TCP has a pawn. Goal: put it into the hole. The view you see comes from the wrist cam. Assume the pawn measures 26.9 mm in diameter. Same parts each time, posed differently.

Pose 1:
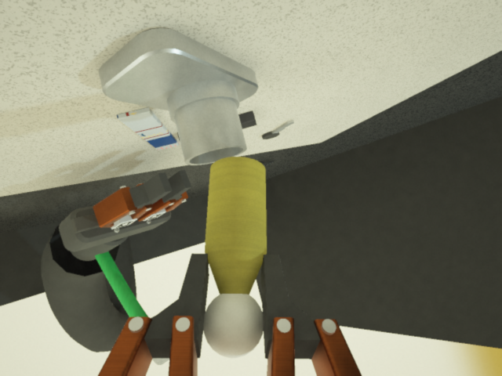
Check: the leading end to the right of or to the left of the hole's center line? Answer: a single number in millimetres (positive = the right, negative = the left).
8.8
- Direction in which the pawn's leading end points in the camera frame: [0.01, -0.91, 0.41]

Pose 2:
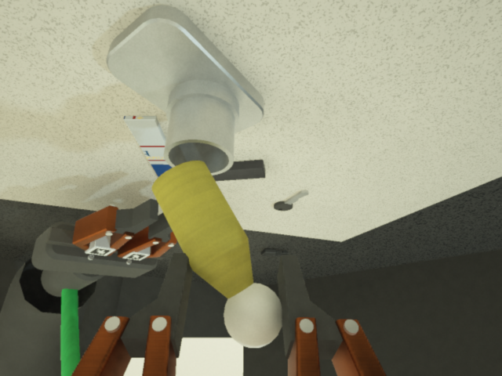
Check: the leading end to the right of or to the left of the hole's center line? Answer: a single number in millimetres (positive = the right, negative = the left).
-8.2
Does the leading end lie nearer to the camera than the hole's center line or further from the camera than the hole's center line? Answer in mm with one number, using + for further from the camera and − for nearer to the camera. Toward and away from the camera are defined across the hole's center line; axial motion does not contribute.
2.7
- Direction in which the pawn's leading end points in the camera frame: [-0.50, -0.83, 0.23]

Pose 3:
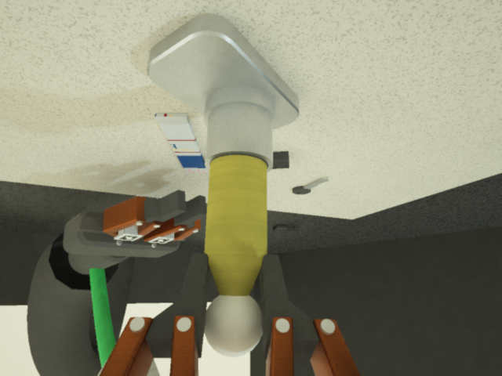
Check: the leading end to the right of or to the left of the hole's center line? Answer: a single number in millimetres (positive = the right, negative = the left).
-0.3
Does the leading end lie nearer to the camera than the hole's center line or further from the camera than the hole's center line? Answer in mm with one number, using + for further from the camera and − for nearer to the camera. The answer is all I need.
-2.0
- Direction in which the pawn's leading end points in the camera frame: [0.02, -0.95, 0.31]
